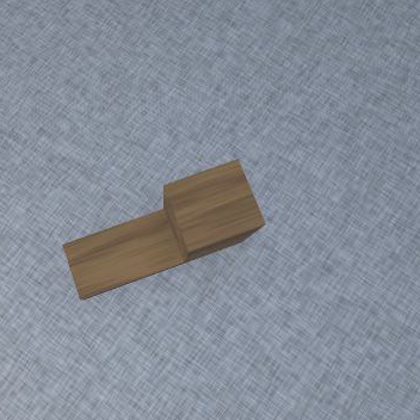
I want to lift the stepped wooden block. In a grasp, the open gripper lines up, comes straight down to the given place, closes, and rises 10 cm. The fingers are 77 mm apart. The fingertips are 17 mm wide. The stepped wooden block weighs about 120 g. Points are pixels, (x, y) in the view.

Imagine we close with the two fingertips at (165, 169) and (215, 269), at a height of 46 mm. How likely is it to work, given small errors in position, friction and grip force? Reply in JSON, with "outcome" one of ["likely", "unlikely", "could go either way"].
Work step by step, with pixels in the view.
Way in: clear.
The fingers overlap it by 20 mm from their tips.
Width at the pads: 46 mm
Once gripped, the pads press on it about 5° from head-on.
Weight: about 120 g
Center of mass: (187, 226), 1 mm horizontally from the middle of where it's gripped
The pads can hold that.
Answer: {"outcome": "likely"}
